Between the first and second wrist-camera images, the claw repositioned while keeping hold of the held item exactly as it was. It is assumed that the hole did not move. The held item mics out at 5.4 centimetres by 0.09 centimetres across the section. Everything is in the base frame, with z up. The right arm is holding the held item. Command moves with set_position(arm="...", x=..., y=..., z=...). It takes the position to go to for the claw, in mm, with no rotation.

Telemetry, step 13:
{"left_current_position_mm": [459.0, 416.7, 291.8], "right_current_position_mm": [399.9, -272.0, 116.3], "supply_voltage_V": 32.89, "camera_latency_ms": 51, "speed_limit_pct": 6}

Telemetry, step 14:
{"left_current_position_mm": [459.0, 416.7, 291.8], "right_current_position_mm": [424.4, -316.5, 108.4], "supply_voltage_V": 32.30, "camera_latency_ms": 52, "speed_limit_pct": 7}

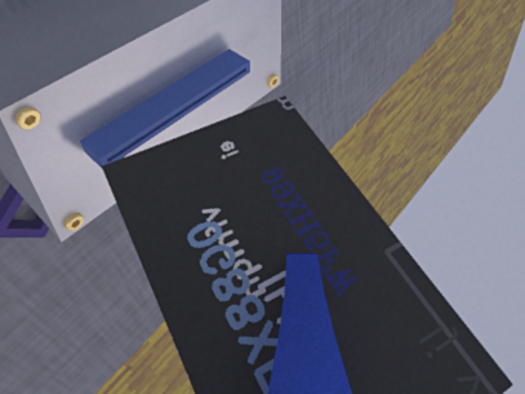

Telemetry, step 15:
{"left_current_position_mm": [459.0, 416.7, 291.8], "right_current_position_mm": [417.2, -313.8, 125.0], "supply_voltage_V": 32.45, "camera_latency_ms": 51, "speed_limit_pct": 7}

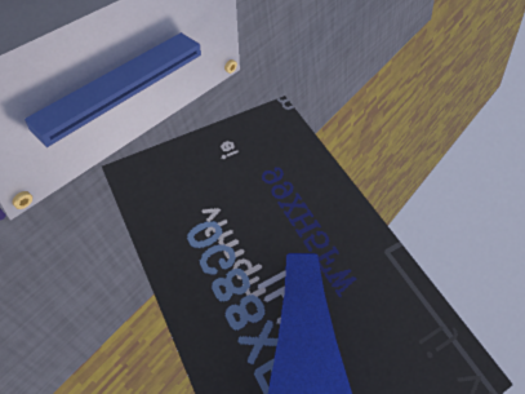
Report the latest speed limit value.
7%
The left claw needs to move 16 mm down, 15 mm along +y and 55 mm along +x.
set_position(arm="left", x=514.0, y=431.7, z=275.8)
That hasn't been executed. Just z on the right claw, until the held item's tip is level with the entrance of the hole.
set_position(arm="right", x=417.2, y=-313.8, z=92.4)
